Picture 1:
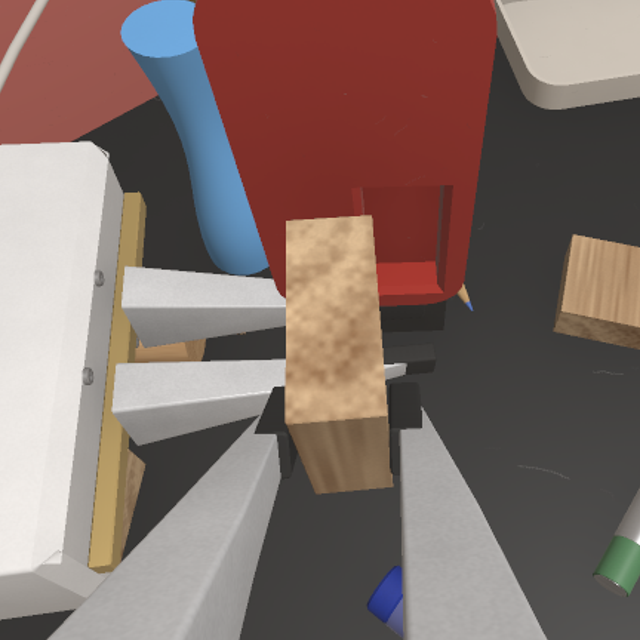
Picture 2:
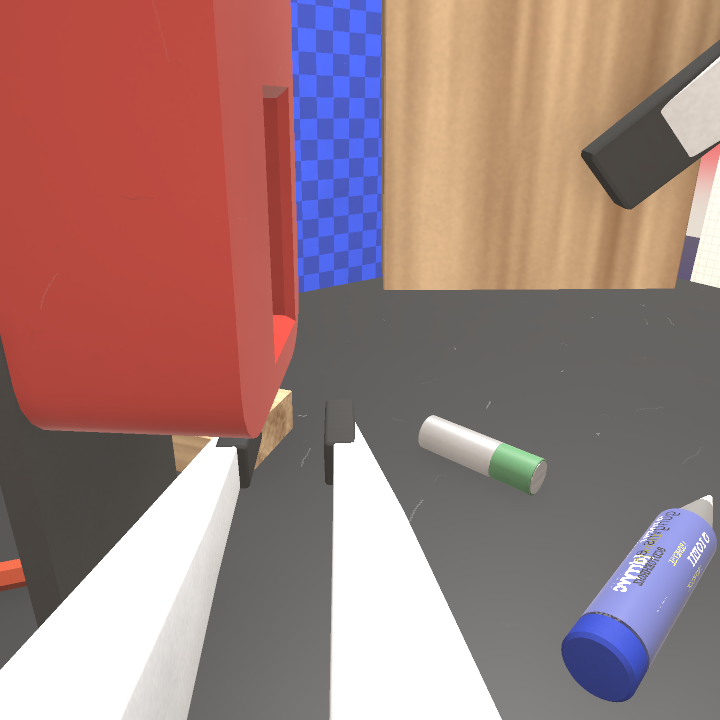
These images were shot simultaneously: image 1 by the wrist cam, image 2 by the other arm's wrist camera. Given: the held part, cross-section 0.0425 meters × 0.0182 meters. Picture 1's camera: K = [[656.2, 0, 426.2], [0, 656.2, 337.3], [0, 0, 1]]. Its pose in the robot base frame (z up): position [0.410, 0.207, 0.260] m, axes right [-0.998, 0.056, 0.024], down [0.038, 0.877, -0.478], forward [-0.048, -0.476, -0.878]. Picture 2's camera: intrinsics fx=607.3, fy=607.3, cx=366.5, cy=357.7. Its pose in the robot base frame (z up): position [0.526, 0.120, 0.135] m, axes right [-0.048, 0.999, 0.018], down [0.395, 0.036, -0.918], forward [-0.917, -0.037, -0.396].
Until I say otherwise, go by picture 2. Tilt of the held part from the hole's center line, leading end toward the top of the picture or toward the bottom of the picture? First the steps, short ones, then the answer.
Leading end at [382, 145]
30 mm back along its center line: [570, 144]
If it were straight, that would be at [572, 149]
The difference has a component of 6.1 px toward the top of the picture
At about 6.69 px/mm, that's 6.1 / 6.69 = 0.9 mm
Its back end leans asin(0.9 / 30) = 2° that way, so its leading end points toward the bottom of the picture
Answer: Down
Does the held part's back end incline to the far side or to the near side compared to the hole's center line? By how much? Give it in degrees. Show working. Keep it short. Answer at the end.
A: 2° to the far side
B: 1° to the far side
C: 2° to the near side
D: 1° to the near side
If it were straight, the held part would be seen about 89° from end-on
It's seen about 91° from end-on
Its back end leans 91 - 89 = 2° to the far side, so its leading end points to the near side
Answer: A
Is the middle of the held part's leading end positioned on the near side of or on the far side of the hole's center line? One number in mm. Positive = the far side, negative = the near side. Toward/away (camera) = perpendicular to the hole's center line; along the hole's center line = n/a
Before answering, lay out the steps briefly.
Picture 2: leading end at [382, 145], hole at [281, 224]
Picture 1: leading end at [338, 275], hole at [403, 246]
Let g be the gap along the axis, d the offset away from picture 2's camera, and s the offset downward in picture 2
s ≈ -13.8 mm
In picture 2 it looks 16.0 mm out along the axis: 0.98 g + 0.18 d + 0.01 s = 16.0
In picture 1 it looks -15.9 mm across the axis (right is positive): 0.99 d - 0.16 s = -15.9
Solving: g = 19.8 mm, d = -18.3 mm
Answer: -18.3
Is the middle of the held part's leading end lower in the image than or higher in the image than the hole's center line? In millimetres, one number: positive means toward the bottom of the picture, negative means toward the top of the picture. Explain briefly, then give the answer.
Leading end at [382, 145], hole at [281, 224]
Gap along the axis ≈ 19.7 mm
Pushed straight in, it lands at [260, 142]
Its miss has a component of 80.0 px toward the top of the picture
Scale that way ≈ 5.82 px/mm
Offset = 80.0 / 5.82 = 13.7 mm
Answer: -13.7
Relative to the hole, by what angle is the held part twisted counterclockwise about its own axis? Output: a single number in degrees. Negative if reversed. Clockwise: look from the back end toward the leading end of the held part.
0
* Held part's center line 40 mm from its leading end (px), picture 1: [345, 429]
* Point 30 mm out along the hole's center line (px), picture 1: [407, 341]
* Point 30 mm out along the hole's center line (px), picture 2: [435, 228]
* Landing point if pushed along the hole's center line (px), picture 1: [339, 210]
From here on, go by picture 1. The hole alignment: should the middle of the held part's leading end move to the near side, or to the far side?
Far side
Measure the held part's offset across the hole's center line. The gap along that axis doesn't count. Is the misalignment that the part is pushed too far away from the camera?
No
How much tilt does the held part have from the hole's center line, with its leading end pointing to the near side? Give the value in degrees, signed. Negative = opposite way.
-1
